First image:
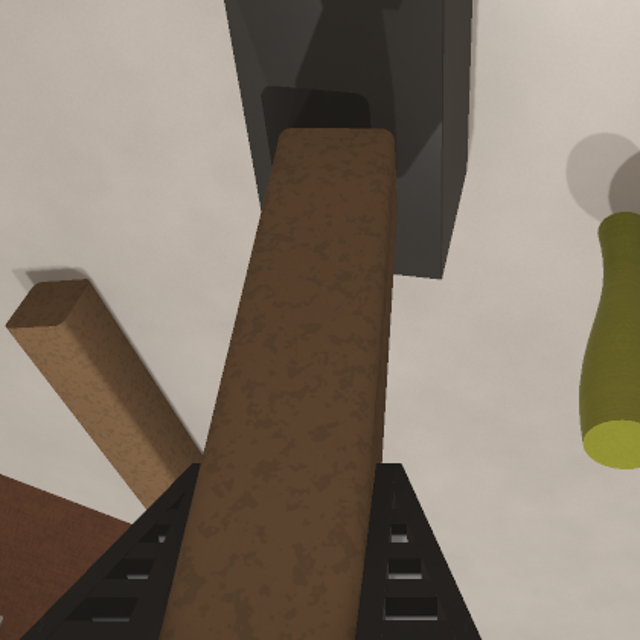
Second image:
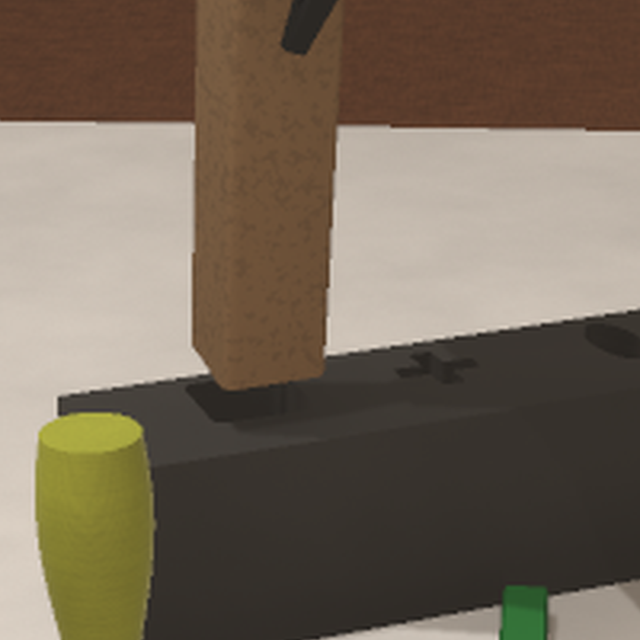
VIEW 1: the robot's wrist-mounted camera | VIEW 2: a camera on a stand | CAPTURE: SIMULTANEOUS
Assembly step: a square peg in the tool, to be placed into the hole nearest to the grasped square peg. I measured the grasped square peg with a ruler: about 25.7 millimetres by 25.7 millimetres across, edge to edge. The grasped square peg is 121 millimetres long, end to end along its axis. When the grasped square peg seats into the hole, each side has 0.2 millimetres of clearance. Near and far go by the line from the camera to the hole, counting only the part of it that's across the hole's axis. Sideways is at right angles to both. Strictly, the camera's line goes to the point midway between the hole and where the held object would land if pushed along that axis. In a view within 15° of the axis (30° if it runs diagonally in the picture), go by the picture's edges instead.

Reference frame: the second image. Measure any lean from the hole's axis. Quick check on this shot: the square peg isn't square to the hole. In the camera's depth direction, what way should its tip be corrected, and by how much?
Toward the camera, 8.3°

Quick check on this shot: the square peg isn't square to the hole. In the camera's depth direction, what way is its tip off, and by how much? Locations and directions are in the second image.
Away from the camera, 8.3°

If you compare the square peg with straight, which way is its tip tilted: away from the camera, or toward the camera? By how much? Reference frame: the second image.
Away from the camera, 8.3 degrees

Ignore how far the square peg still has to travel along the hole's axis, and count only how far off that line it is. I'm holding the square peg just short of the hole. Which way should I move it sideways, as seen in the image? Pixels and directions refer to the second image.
Left.

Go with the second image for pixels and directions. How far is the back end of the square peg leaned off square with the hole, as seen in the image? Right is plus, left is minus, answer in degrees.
2.7°

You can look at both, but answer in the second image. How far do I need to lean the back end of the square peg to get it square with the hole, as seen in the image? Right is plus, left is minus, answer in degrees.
-2.7°

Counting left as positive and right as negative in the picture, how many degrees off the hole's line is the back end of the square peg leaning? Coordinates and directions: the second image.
-2.7°

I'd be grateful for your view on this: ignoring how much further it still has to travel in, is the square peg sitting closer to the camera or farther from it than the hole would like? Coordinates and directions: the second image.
closer
